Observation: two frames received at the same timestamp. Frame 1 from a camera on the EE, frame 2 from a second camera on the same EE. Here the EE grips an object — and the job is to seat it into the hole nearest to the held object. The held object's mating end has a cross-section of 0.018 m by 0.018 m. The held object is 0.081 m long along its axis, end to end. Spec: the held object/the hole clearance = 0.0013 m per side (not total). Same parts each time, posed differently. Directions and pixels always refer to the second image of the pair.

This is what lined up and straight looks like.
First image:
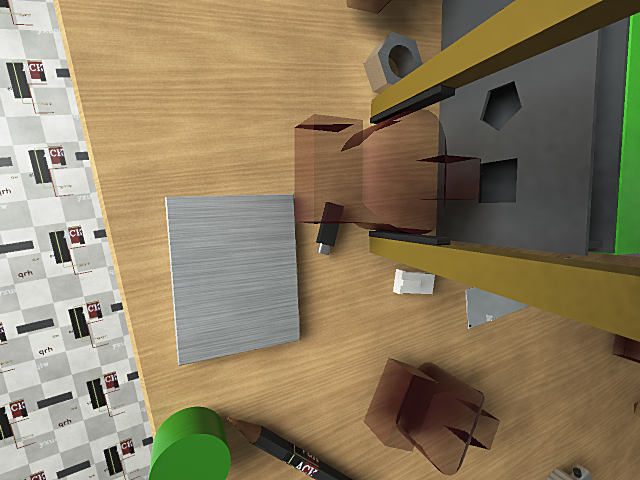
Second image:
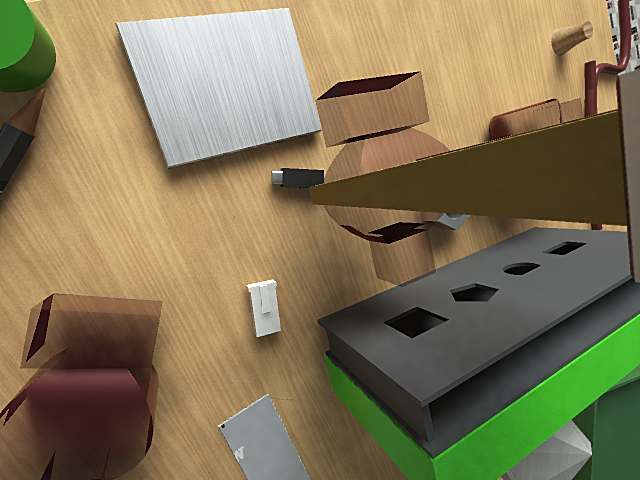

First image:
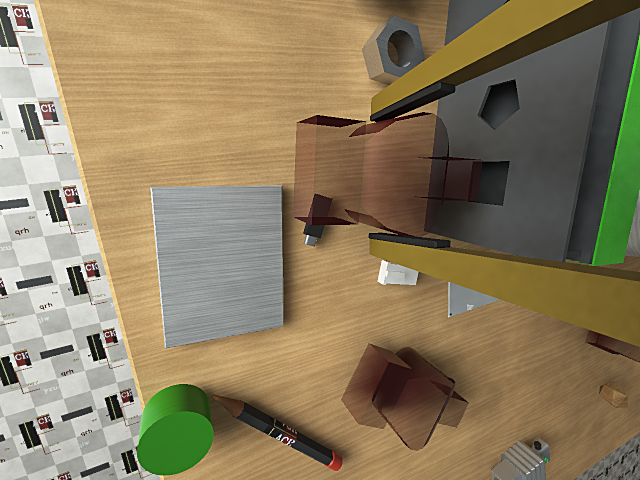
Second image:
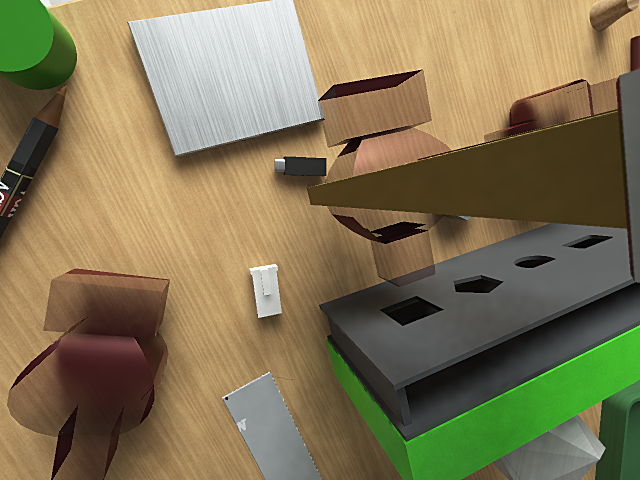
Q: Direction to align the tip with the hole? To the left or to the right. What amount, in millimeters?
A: Left, 1.1 mm

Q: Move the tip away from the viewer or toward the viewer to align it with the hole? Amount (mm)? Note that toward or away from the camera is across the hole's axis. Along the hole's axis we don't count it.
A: Away, 0.3 mm

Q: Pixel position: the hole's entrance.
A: (410, 309)

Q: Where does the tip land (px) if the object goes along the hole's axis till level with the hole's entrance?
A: (412, 309)

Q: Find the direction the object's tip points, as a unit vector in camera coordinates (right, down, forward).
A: [0.23, 0.96, 0.17]

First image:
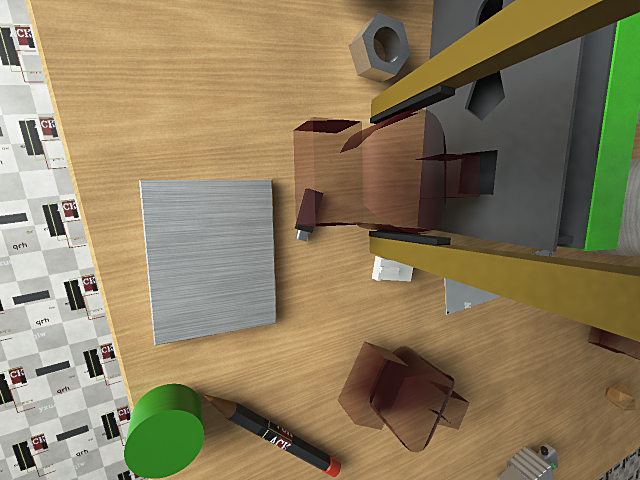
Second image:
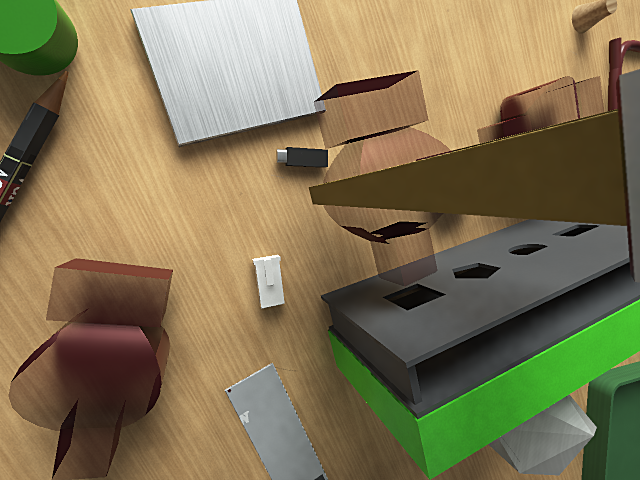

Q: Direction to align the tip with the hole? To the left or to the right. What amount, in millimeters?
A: Right, 0.5 mm

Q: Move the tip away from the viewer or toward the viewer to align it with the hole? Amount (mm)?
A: Away, 4.7 mm

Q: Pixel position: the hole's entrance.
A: (412, 295)

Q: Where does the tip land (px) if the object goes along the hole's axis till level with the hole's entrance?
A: (412, 300)

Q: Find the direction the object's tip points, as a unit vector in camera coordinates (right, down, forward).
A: [0.26, 0.95, 0.18]
